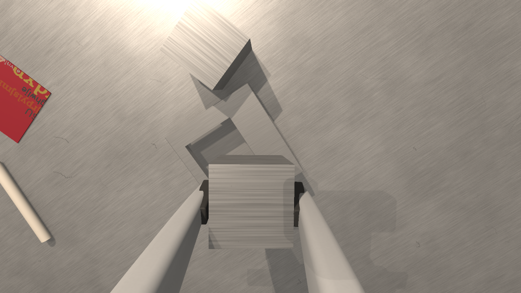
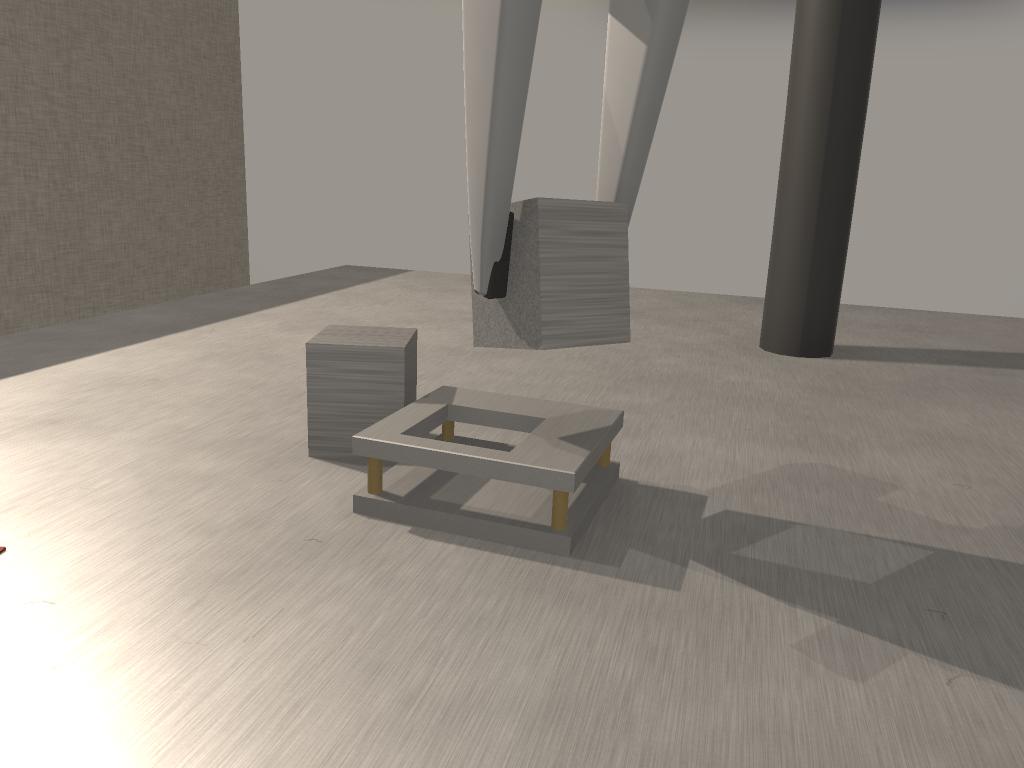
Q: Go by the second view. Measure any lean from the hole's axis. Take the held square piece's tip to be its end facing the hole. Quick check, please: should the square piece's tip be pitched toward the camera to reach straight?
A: No
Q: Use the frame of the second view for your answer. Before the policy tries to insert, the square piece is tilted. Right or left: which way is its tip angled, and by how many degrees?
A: Right, 4.5 degrees
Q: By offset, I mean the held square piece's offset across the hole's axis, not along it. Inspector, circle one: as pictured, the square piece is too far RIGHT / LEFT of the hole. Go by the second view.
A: Right
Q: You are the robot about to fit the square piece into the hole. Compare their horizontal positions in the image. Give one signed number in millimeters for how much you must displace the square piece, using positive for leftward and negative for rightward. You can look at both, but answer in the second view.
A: +25.0 mm
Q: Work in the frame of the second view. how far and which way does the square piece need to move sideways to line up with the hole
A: 25.0 mm left
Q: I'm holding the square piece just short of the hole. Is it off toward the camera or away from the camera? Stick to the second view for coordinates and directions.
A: It's off away from the camera.
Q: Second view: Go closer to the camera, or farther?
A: Closer.
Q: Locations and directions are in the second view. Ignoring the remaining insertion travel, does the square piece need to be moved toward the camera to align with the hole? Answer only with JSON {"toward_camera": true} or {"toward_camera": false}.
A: {"toward_camera": true}
